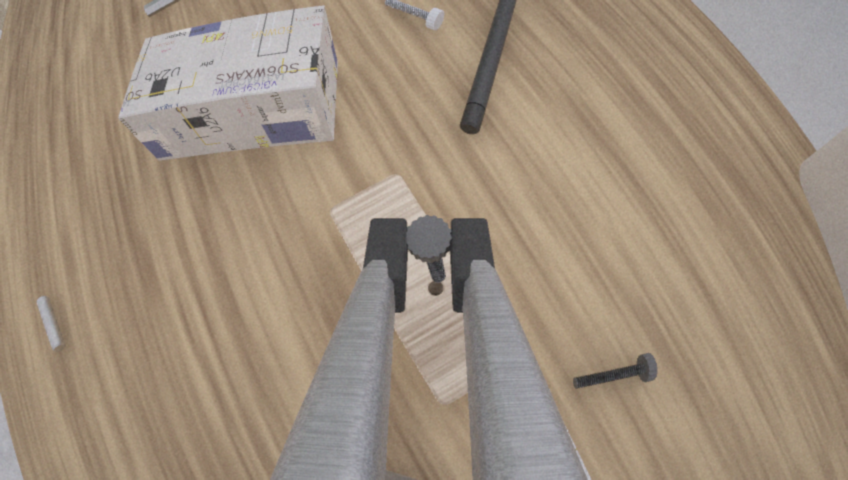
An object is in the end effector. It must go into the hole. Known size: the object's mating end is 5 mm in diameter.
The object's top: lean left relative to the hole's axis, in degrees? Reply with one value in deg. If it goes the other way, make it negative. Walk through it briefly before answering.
Bottom at [438, 275]
30 mm back along its center line: [429, 242]
If it were straight, that would be at [440, 246]
The difference has a component of 10.7 px left
At about 3.79 px/mm, that's 10.7 / 3.79 = 2.8 mm
Its top leans asin(2.8 / 30) = 5° that way, so its bottom points right
Answer: 5
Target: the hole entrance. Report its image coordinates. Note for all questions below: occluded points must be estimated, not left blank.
[435, 287]
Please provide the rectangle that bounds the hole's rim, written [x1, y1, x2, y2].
[427, 280, 443, 295]
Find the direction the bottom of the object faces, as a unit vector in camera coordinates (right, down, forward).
[0.09, 0.36, 0.93]
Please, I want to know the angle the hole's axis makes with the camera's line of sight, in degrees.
14°
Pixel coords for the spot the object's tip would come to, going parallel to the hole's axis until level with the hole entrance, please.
[437, 287]
